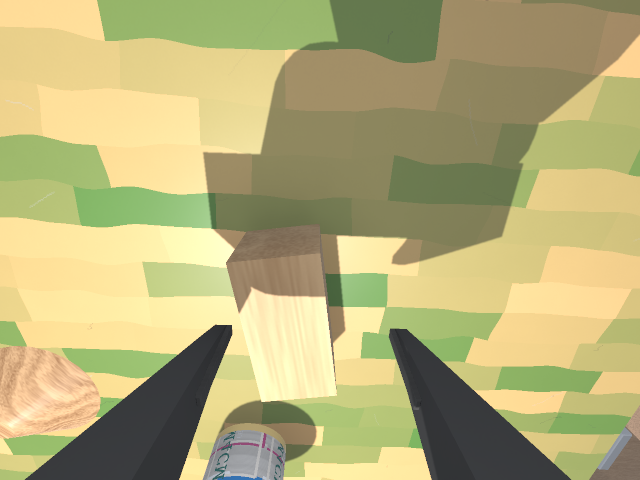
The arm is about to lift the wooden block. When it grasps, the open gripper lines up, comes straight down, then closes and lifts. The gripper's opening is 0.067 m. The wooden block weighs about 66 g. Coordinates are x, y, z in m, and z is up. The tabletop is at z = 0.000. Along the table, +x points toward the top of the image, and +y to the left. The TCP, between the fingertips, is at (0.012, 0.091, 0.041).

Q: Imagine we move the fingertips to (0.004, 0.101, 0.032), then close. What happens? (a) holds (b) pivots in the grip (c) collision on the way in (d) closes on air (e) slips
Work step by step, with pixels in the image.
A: Open fingertips: (218, 331) and (361, 334)
Their height above the table: 0.032 m
Way in: clear.
The fingers overlap it by 0.005 m from their tips.
Width at the pads: 0.038 m
Once gripped, the pads press on it about 10° from head-on.
Weight: about 66 g
Center of mass: (290, 311), 0.002 m horizontally from the middle of where it's gripped
The pads can hold that.
Answer: a
